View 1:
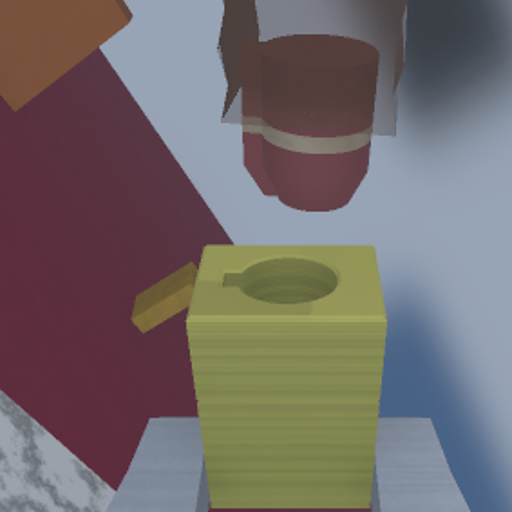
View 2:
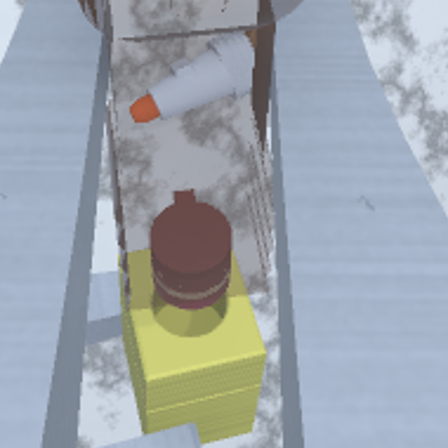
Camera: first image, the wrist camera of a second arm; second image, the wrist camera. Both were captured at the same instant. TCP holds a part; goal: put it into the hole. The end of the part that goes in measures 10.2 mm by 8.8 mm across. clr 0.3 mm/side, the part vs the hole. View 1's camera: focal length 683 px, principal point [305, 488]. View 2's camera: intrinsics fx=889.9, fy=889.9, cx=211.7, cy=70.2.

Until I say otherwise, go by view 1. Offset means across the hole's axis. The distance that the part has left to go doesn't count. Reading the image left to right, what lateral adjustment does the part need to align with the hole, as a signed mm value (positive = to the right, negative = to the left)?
-2.4 mm
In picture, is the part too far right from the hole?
Yes
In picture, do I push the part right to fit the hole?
No
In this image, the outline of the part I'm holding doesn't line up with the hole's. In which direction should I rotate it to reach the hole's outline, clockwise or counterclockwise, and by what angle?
Counterclockwise, 6°.
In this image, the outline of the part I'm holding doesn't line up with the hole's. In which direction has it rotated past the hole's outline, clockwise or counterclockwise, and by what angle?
Clockwise, 6°.
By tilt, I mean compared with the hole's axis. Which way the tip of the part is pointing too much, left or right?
It points too much to the left.
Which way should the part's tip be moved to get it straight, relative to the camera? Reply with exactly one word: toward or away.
toward
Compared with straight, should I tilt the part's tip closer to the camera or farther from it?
Closer to the camera.
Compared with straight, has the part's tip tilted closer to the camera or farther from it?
Farther from the camera.
